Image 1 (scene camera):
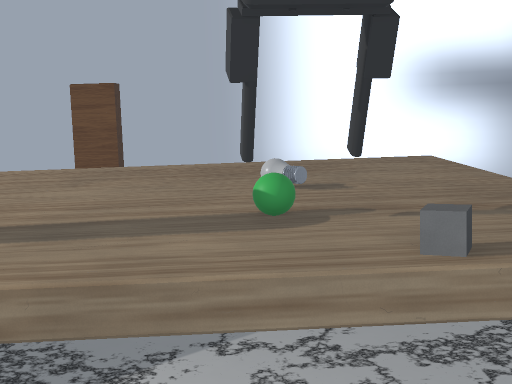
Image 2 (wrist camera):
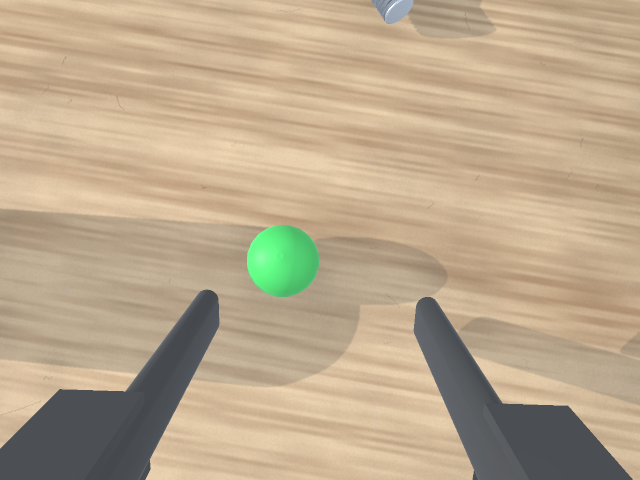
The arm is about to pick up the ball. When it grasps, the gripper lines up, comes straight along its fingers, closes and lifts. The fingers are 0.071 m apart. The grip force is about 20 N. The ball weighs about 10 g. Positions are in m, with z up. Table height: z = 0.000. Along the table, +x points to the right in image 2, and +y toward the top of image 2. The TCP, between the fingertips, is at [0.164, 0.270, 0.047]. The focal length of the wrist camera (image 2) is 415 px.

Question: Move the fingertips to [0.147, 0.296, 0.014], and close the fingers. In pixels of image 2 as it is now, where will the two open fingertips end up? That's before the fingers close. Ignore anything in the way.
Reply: [202, 253] and [359, 258]

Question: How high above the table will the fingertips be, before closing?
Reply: 0.014 m

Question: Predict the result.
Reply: It's held firmly, and lifts cleanly.
